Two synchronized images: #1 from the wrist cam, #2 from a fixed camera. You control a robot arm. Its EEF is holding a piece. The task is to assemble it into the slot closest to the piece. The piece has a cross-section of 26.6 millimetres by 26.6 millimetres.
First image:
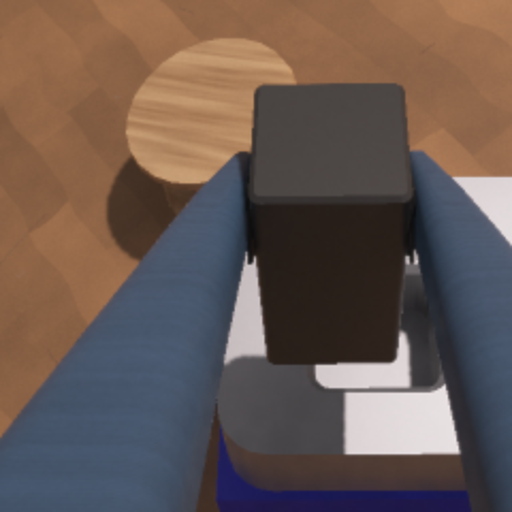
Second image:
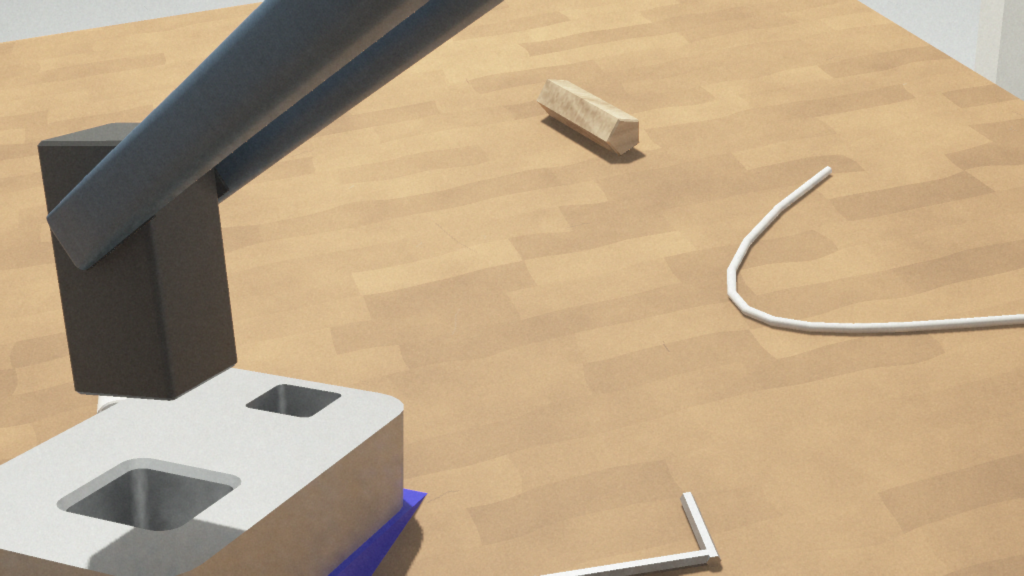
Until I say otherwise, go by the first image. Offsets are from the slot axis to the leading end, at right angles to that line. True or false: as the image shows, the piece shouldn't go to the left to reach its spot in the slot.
True
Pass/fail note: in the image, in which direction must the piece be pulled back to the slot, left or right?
Right
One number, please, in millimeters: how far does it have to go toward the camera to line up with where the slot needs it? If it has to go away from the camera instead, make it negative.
-12.3 mm
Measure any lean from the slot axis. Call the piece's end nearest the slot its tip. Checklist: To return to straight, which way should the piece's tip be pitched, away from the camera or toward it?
The tip should be pitched 5.7° away from the camera.
